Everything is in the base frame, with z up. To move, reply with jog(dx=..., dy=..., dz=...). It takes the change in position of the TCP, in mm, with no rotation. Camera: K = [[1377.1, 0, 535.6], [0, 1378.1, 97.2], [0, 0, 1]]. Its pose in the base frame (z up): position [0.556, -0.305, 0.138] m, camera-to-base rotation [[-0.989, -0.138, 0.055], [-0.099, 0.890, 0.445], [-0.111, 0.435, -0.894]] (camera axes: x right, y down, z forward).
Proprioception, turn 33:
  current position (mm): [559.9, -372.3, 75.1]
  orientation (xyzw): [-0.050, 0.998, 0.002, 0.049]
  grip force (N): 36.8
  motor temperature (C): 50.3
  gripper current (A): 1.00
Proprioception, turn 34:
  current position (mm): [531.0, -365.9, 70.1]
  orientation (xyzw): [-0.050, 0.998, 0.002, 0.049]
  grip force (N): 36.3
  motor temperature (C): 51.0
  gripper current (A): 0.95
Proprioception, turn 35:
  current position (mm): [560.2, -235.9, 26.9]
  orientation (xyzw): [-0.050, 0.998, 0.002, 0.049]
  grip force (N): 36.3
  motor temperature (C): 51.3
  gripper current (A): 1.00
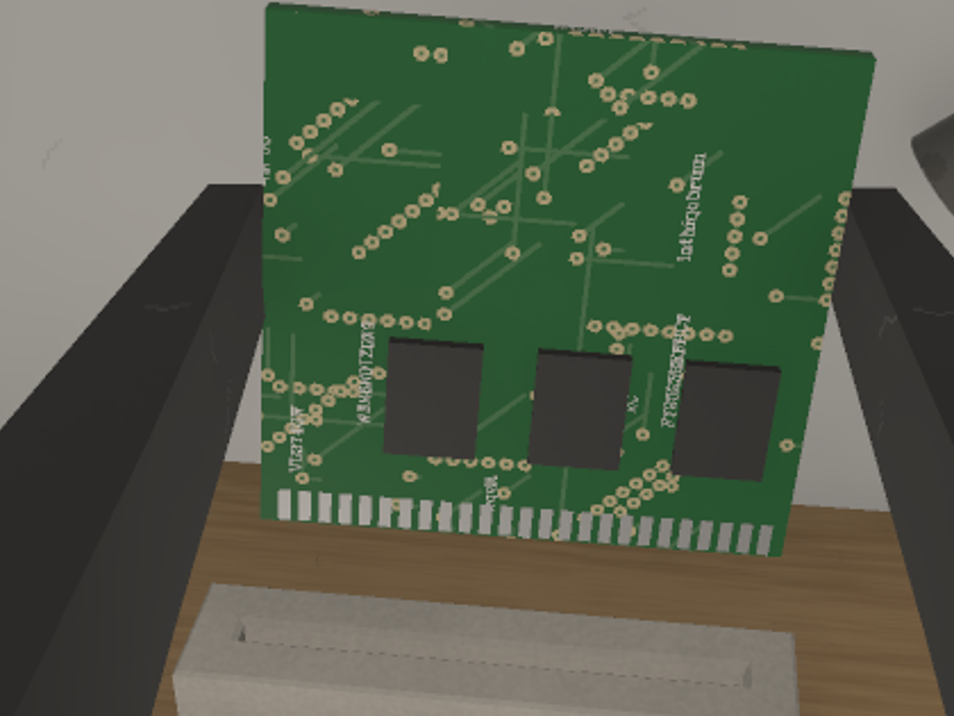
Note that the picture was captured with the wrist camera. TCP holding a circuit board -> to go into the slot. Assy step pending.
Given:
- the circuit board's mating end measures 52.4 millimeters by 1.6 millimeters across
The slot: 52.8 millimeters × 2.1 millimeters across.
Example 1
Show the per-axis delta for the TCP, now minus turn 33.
[0.3, 136.4, -48.2]
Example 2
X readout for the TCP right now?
560.2
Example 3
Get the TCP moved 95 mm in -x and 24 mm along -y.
jog(dx=-95.0, dy=-24.0, dz=0.0)
